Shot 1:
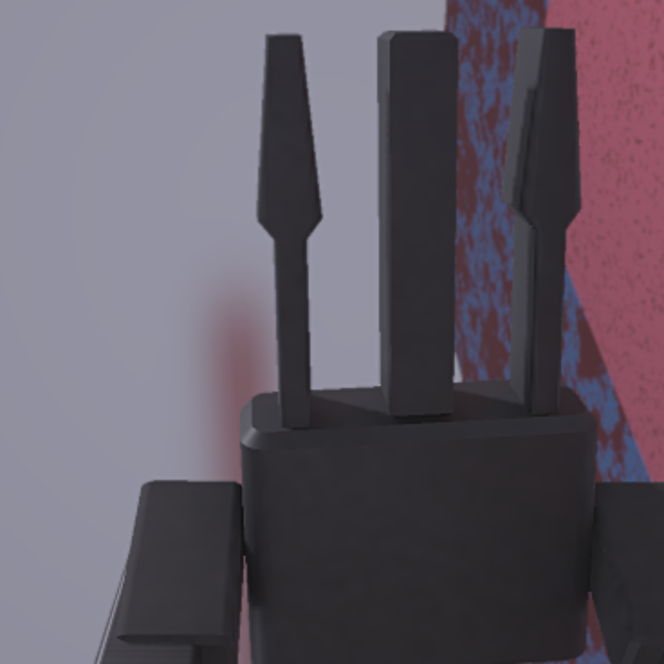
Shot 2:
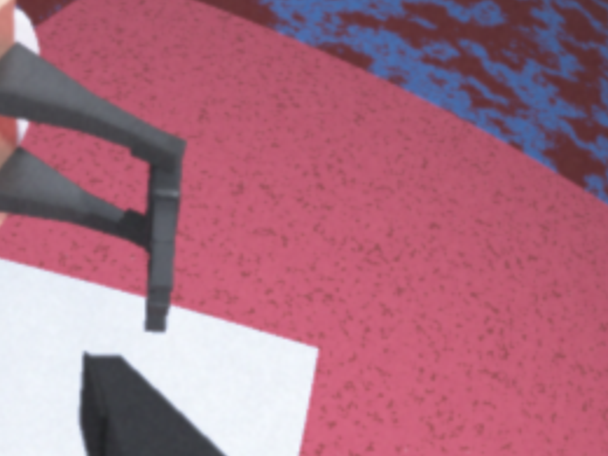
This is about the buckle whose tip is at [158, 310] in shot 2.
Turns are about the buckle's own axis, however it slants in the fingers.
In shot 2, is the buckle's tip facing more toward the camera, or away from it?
Toward
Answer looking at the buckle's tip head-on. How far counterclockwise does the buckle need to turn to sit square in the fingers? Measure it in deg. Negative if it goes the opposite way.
-4
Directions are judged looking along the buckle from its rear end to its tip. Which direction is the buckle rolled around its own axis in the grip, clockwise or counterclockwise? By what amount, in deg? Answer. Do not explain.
Clockwise, 4°
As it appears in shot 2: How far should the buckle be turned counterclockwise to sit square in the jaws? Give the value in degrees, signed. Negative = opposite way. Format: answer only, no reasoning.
-4
